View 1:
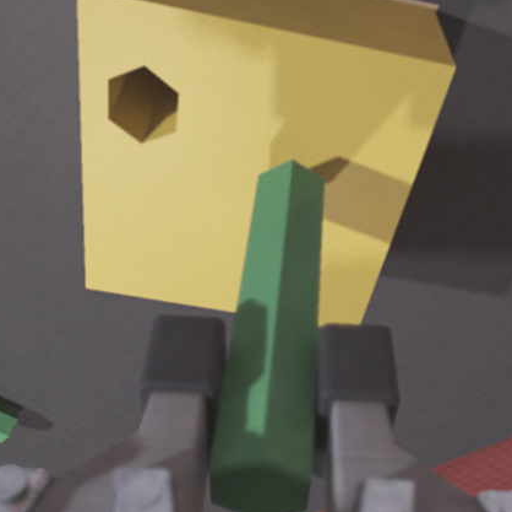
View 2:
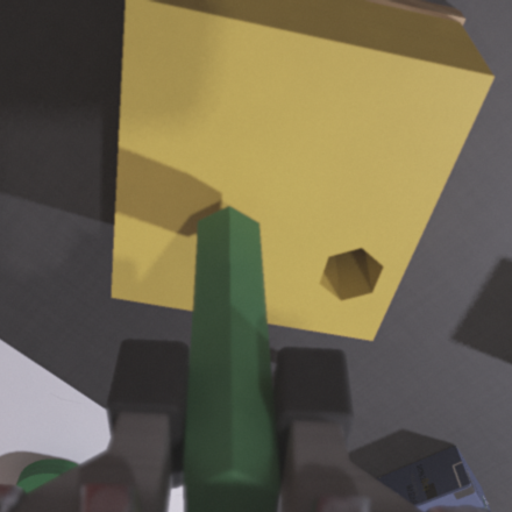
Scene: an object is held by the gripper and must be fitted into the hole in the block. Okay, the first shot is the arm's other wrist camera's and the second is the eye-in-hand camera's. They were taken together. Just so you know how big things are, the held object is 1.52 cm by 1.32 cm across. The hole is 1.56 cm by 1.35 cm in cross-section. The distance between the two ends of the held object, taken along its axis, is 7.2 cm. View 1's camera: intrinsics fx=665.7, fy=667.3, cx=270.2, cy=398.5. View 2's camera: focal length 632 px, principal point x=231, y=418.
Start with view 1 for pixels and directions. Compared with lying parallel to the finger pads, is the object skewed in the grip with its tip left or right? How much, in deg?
2 deg right
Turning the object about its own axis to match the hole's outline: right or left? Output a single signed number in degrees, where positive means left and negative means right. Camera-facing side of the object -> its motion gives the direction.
-8
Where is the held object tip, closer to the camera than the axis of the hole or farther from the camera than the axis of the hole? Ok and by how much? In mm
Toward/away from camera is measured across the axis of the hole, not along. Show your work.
View 1: tip at x=290, y=192, hole at x=142, y=106
View 2: tip at x=228, y=236, hole at x=351, y=275
Let g be the gap along the axis, d the offset away from view 1's camera, and s the offset to the right in view 1
s ≈ 31.4 mm
In view 1 it looks 2.3 mm out along the axis: 0.45 g + 0.87 d - 0.22 s = 2.3
In view 2 it looks -13.0 mm out along the axis: 0.59 g - 0.71 d - 0.38 s = -13.0
Solving: g = 6.7 mm, d = 7.1 mm
=> 7.1 mm farther
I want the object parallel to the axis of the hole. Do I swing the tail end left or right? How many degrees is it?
2 deg right
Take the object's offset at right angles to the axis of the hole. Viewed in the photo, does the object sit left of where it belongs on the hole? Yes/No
No
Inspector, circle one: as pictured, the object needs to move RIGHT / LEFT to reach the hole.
Left
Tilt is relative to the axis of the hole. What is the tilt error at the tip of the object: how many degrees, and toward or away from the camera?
2° toward the camera
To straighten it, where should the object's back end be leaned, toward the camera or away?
It should be leaned toward the camera.
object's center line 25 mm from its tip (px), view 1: x=282, y=270
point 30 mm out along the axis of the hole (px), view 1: x=113, y=187
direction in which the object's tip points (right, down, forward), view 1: [0.08, -0.76, 0.65]
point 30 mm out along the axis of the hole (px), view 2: x=364, y=361
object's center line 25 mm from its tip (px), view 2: x=228, y=306
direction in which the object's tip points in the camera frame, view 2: [-0.01, -0.72, 0.69]
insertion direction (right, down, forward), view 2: [0.04, -0.74, 0.67]
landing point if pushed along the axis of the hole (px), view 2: x=229, y=220
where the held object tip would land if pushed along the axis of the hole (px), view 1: x=291, y=175
